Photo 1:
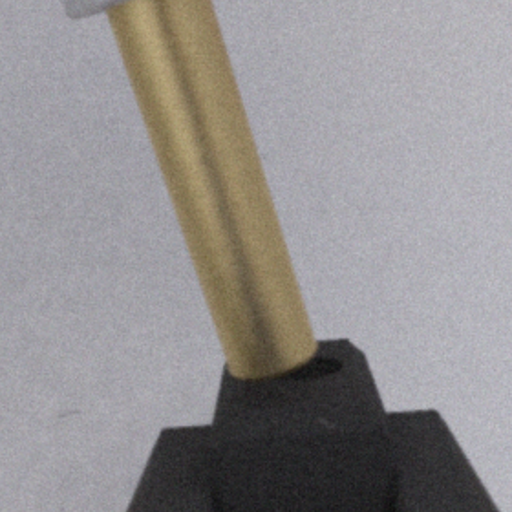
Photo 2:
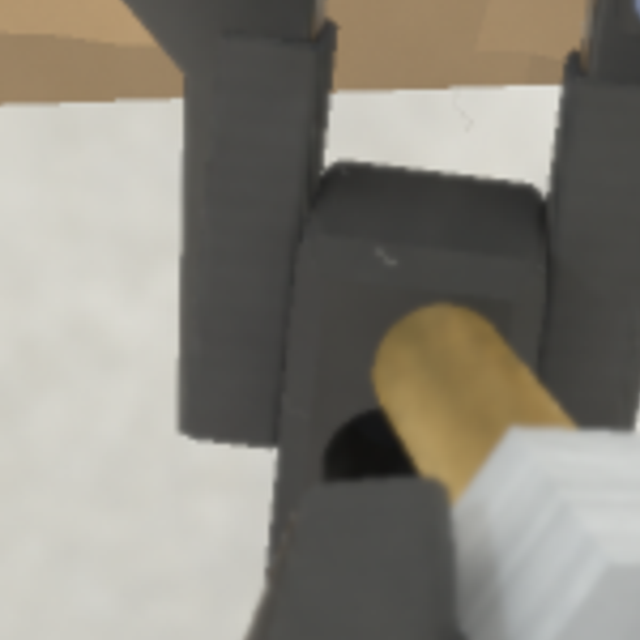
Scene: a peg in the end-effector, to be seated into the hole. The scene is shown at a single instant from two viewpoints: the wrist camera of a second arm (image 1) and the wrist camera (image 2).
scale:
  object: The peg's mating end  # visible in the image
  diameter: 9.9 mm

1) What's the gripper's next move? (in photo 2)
Swing the peg's rear end 12.6° left and 6.5° away from the camera, pivoting on its tip. Move the peg 2 mm left and 10 mm away from the camera. Then push it straight in.
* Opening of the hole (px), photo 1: [298, 367]
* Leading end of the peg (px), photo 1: [275, 365]
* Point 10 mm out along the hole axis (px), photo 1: [292, 285]
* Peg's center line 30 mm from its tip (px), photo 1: [186, 90]
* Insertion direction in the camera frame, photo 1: [0.08, 0.96, 0.27]
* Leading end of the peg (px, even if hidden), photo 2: [437, 367]
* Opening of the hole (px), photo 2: [391, 472]
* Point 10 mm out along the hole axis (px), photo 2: [383, 527]
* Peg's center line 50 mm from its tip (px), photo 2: [618, 624]
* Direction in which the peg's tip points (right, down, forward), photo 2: [-0.22, -0.26, 0.94]
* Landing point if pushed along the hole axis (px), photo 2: [439, 351]
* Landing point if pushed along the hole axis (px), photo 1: [277, 393]
